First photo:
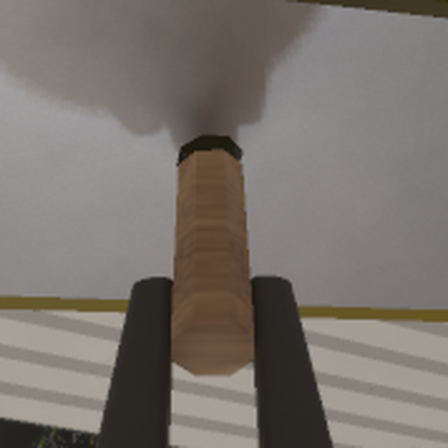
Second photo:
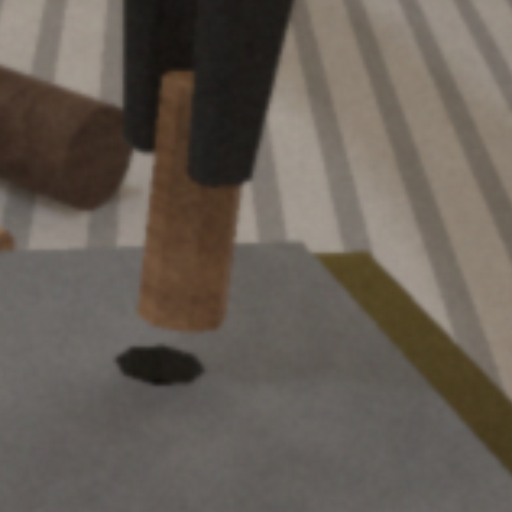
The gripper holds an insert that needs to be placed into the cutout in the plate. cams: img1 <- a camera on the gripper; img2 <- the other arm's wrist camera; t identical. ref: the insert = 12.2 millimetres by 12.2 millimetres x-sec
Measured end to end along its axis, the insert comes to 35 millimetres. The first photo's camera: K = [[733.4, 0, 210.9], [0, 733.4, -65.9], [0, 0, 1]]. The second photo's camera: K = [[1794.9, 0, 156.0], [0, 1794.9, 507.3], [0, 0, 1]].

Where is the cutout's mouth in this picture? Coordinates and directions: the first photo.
[209, 158]
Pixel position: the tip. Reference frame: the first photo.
[210, 175]
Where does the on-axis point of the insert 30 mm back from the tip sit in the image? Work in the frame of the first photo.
[212, 318]
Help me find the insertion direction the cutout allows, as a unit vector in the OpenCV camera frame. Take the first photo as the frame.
[-0.10, -0.49, 0.86]
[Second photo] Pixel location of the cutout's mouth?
[159, 365]
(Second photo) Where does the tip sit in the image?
[181, 317]
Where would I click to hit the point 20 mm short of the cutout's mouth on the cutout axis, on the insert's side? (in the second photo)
[172, 240]
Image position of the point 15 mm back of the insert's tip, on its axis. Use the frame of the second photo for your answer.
[192, 219]
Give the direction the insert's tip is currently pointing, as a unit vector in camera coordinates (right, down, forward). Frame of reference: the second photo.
[-0.11, 0.90, 0.41]
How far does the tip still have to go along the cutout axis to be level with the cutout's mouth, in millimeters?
7 mm
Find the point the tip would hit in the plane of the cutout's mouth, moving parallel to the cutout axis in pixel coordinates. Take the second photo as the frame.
[176, 360]
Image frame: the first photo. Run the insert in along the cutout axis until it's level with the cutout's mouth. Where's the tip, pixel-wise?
[207, 147]
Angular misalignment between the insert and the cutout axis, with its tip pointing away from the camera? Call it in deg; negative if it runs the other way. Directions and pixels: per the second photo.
-6
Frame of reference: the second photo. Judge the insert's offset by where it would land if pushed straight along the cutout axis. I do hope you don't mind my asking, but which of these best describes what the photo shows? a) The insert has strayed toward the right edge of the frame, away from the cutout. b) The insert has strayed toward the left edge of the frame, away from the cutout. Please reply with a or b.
a
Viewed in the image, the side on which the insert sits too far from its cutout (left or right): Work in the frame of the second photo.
Right
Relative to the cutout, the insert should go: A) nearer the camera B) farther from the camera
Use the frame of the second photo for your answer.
A
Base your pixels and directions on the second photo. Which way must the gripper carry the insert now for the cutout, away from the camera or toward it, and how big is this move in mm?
Toward the camera, 2 mm.
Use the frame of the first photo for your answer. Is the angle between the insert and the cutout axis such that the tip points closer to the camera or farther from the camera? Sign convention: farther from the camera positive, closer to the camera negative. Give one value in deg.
4
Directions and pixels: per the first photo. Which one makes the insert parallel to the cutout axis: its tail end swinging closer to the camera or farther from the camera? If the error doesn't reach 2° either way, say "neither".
farther
